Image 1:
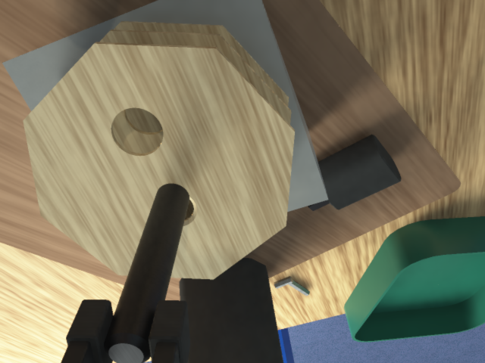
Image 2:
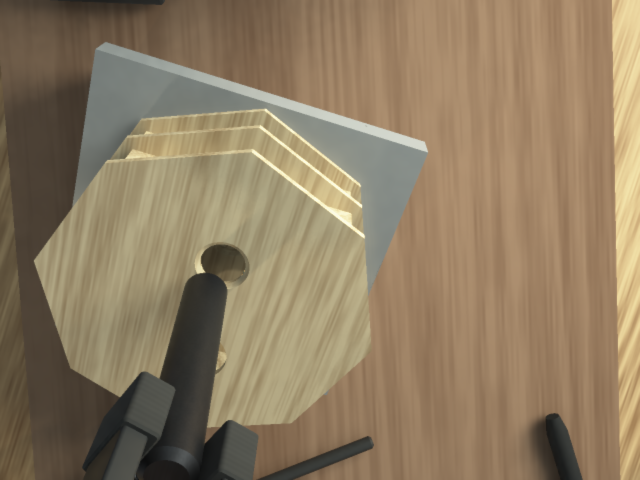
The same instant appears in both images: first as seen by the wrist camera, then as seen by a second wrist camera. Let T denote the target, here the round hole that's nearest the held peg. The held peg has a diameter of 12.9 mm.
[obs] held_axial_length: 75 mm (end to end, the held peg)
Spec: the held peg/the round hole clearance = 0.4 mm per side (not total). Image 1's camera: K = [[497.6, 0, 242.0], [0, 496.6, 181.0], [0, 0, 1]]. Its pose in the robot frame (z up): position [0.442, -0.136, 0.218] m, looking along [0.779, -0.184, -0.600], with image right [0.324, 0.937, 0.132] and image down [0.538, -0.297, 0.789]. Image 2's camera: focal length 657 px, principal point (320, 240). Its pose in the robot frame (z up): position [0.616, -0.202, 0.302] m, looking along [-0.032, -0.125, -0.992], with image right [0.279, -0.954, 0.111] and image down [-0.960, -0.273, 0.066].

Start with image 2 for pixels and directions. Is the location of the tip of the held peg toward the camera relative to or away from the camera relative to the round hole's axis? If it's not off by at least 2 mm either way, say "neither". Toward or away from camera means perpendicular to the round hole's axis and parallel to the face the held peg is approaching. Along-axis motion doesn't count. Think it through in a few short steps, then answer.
Image 2: tip at (206, 288), round hole at (222, 266)
Image 1: tip at (173, 194), round hole at (176, 209)
Let g be the gap along the axis, d the offset away from image 2's camera, and s the offset to the right in image 2
s ≈ -2.5 mm
In image 2 it looks 7.7 mm out along the axis: 0.53 g + 0.85 d + 0.01 s = 7.7
In image 1 it looks -5.4 mm out along the axis: 0.54 g - 0.69 d + 0.48 s = -5.4
Solving: g = 2.1 mm, d = 7.8 mm
Answer: Away
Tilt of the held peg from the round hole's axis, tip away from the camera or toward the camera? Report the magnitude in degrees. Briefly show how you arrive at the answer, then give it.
Tip at (206, 288)
50 mm back along its center line: (183, 396)
If it were straight, that would be at (169, 403)
The difference has a component of 9.9 px toward the camera
At about 3.21 px/mm, that's 9.9 / 3.21 = 3.1 mm
Its tail end leans asin(3.1 / 50) = 4° that way, so its tip points away from the camera
Answer: 4 degrees away
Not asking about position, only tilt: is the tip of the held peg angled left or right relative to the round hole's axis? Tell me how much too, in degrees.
3 degrees left
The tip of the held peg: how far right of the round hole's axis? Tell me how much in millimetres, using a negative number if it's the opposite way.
-2.5
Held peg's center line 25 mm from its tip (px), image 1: (161, 235)
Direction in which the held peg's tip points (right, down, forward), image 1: [0.05, -0.54, 0.84]
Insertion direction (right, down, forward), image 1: [0.02, -0.48, 0.88]
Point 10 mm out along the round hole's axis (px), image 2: (216, 284)
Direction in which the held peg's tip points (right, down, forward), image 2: [-0.05, -0.44, 0.90]
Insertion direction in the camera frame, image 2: [0.02, -0.48, 0.88]
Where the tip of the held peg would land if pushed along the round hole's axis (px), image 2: (207, 284)
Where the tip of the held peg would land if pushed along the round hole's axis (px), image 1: (174, 191)
